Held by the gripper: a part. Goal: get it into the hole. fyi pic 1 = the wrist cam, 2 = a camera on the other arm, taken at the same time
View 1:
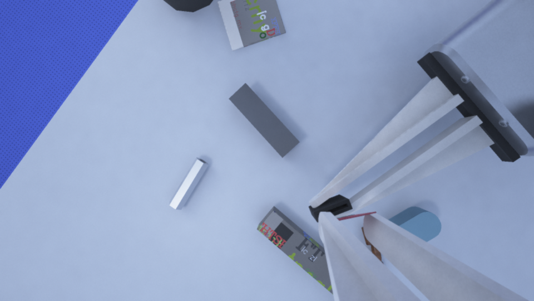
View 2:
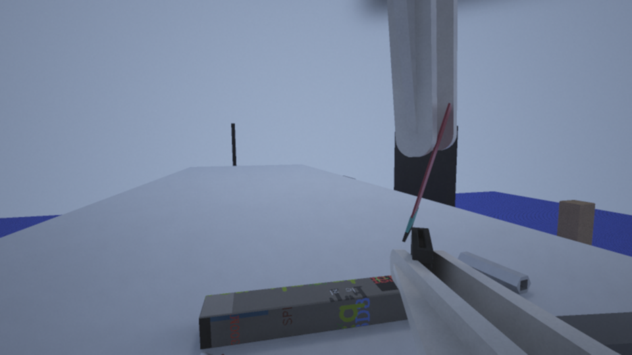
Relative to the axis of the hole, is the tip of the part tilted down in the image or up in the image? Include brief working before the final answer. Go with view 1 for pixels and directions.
Tip at (337, 218)
50 mm back along its center line: (354, 216)
If it were straight, that would be at (365, 244)
The difference has a component of 26.2 px up in the image
At about 2.18 px/mm, that's 26.2 / 2.18 = 12.0 mm
Its back end leans asin(12.0 / 50) = 14° that way, so its tip points down in the image
=> down

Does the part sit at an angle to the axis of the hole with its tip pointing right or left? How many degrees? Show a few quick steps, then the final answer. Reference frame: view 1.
Tip at (337, 218)
50 mm back along its center line: (354, 216)
If it were straight, that would be at (365, 244)
The difference has a component of 9.7 px left
At about 2.16 px/mm, that's 9.7 / 2.16 = 4.5 mm
Its back end leans asin(4.5 / 50) = 5° that way, so its tip points right
=> 5° right

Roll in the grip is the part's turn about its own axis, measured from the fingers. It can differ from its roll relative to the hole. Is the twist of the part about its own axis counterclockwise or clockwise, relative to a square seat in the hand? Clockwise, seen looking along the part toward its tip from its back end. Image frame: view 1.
counterclockwise

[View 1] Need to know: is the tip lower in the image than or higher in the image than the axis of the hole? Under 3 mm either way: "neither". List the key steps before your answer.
Tip at (337, 218), hole at (333, 210)
Gap along the axis ≈ 1.1 mm
Pushed straight in, it lands at (336, 218)
Its miss has a component of 7.6 px down in the image
Scale that way ≈ 1.52 px/mm
Offset = 7.6 / 1.52 = 5.0 mm
=> lower

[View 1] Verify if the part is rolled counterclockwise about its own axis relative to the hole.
no

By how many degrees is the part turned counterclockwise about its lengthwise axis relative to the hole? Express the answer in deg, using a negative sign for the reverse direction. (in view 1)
-9
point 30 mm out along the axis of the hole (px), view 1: (346, 221)
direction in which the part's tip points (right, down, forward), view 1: [0.11, 0.28, 0.96]
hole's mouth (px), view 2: (421, 237)
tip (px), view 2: (407, 234)
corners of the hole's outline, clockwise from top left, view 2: (417, 229), (423, 229), (425, 247), (419, 247)
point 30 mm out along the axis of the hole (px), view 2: (424, 164)
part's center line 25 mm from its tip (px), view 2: (426, 176)
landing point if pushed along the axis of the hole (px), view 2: (407, 236)

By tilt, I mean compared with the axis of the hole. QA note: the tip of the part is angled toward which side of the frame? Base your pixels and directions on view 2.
Left

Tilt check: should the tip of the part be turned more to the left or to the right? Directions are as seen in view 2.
right
